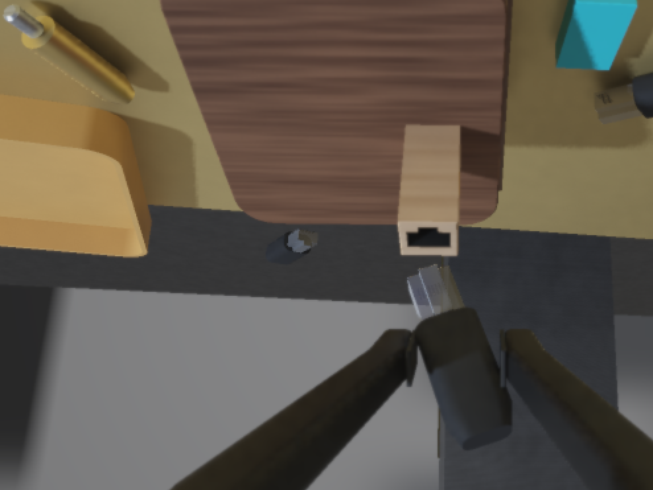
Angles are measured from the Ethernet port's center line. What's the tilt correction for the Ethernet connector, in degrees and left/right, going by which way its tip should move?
19° right

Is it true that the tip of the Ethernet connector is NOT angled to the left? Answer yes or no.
no

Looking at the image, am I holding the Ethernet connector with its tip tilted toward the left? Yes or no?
Yes

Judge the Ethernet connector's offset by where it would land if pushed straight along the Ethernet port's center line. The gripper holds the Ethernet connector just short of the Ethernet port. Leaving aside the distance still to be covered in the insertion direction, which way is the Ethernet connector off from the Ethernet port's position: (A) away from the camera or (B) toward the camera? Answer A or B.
A

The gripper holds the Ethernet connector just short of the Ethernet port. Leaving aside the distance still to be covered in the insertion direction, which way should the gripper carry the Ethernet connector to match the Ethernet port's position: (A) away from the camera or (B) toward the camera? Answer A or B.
B

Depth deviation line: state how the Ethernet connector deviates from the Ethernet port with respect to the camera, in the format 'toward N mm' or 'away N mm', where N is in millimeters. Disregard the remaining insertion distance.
away 2.8 mm
